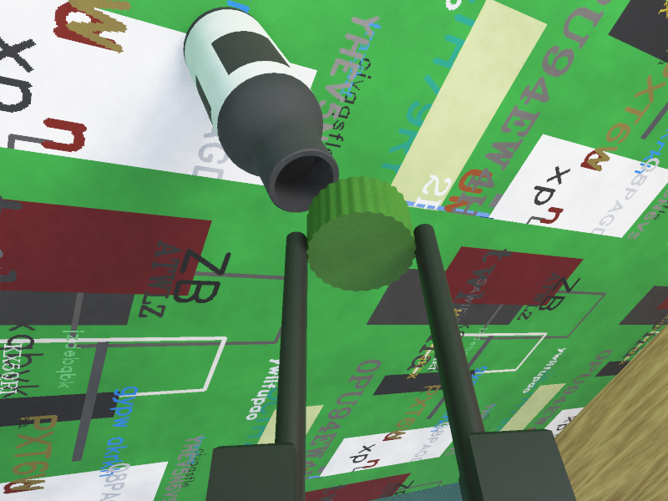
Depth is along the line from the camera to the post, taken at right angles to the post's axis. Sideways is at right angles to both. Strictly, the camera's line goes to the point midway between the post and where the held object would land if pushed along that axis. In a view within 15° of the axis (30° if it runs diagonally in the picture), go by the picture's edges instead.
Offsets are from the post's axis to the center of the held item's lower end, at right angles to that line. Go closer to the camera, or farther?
Closer.
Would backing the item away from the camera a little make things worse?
Yes
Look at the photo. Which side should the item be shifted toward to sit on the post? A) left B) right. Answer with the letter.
A
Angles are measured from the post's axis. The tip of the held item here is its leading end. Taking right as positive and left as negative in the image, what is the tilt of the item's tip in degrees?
18°
